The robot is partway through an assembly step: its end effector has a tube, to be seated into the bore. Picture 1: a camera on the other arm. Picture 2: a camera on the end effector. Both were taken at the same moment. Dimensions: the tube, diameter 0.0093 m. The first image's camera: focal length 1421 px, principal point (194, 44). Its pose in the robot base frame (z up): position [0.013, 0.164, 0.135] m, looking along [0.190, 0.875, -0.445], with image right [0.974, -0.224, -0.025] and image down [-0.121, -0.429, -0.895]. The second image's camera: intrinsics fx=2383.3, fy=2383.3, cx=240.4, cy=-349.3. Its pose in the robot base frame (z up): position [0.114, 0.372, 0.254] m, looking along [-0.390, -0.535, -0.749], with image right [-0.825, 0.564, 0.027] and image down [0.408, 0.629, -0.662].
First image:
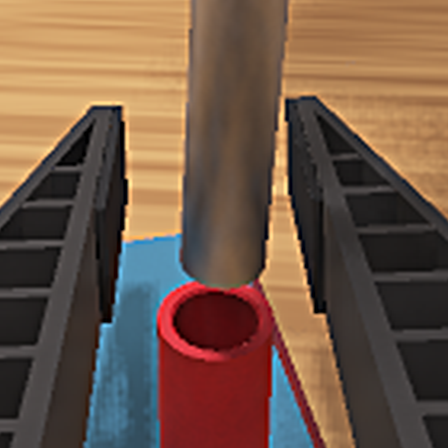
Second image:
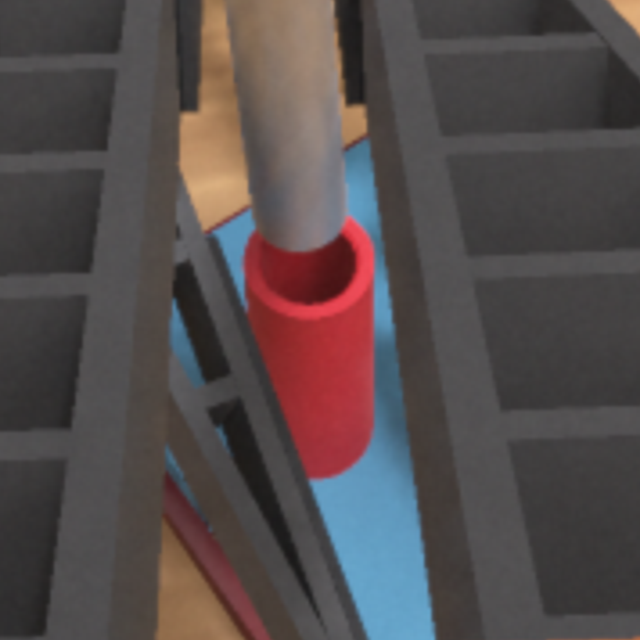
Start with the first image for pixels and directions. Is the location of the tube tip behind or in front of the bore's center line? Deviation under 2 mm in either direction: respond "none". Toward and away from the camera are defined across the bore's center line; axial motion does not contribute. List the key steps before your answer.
The first image: tip at (222, 259), bore at (215, 317)
The second image: tip at (299, 209), bore at (308, 260)
Let g be the gap along the axis, d the offset away from the first image's camera, and s the offset to the right in the first image
s ≈ 0.7 mm
In the first image it looks 6.2 mm out along the axis: 0.73 g + 0.69 d = 6.2
In the second image it looks 4.7 mm out along the axis: 0.53 g - 0.8 d - 0.29 s = 4.7
Solving: g = 8.8 mm, d = -0.3 mm
So: none

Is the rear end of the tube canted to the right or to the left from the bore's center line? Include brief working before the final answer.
Tip at (222, 259)
30 mm back along its center line: (238, 22)
If it were straight, that would be at (226, 20)
The difference has a component of 12.3 px to the right
At about 10.47 px/mm, that's 12.3 / 10.47 = 1.2 mm
Its rear end leans asin(1.2 / 30) = 2° that way, so its tip points to the left
So: right

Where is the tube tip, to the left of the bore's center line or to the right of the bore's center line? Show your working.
Tip at (222, 259), bore at (215, 317)
Gap along the axis ≈ 8.8 mm
Pushed straight in, it lands at (221, 319)
Its miss has a component of 6.2 px to the right
Scale that way ≈ 9.06 px/mm
Offset = 6.2 / 9.06 = 0.7 mm
So: right
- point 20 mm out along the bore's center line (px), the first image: (217, 174)
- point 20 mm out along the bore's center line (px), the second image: (305, 141)
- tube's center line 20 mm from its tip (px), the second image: (286, 84)
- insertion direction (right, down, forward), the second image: [0.03, 0.73, 0.69]
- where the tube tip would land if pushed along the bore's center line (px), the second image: (301, 259)
